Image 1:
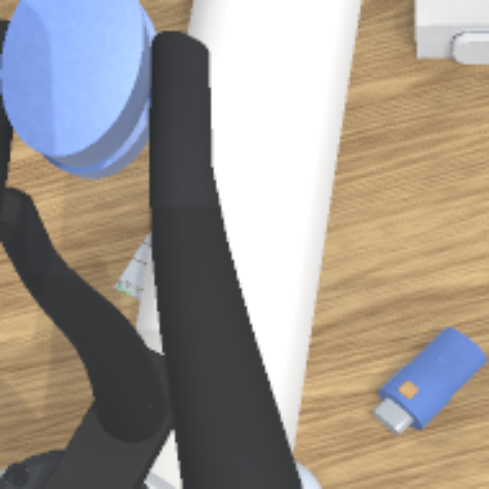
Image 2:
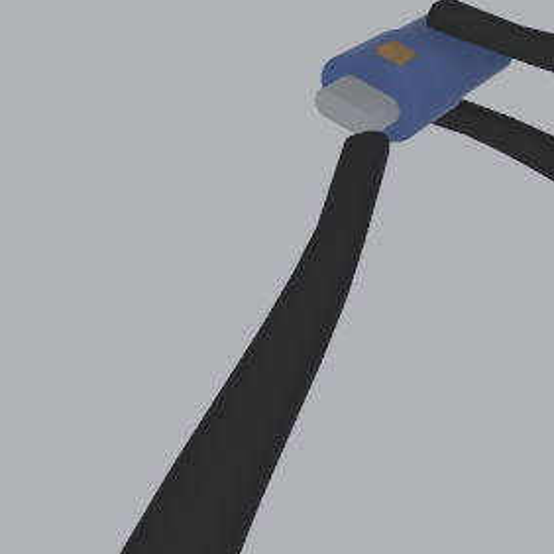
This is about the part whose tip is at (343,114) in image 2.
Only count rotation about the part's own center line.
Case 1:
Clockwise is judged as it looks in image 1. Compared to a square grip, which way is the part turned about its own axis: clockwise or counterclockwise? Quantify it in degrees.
Clockwise, 10°
